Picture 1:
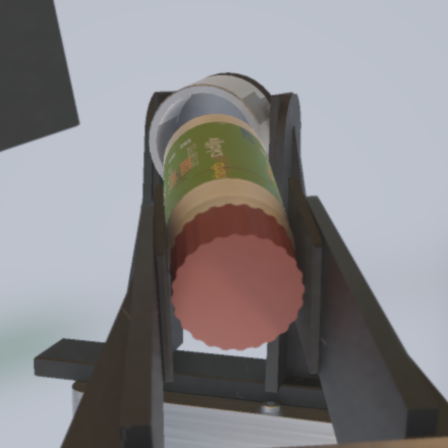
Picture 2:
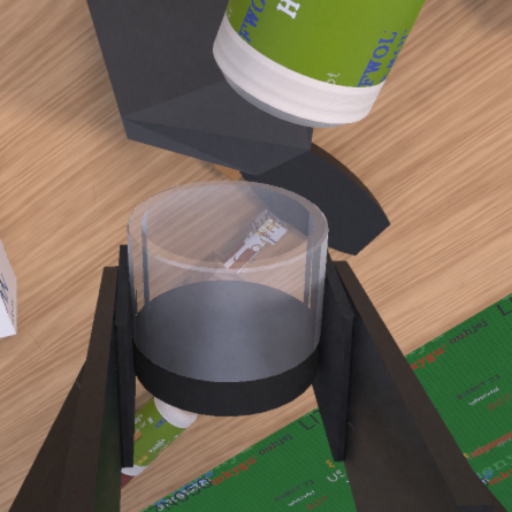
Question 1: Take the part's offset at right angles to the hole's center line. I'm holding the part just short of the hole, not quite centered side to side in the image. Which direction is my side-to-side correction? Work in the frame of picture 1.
Leftward.
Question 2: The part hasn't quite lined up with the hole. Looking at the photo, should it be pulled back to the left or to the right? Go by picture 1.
It should be pulled back to the left.
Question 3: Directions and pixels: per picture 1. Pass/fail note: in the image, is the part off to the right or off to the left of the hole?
Off to the right
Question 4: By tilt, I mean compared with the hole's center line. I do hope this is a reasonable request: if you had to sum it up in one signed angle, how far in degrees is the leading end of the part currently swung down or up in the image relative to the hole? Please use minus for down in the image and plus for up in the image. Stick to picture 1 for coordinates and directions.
+8°
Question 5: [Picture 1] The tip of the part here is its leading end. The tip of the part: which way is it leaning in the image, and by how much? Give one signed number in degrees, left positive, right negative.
19°
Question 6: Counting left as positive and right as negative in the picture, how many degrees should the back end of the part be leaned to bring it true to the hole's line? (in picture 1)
19°
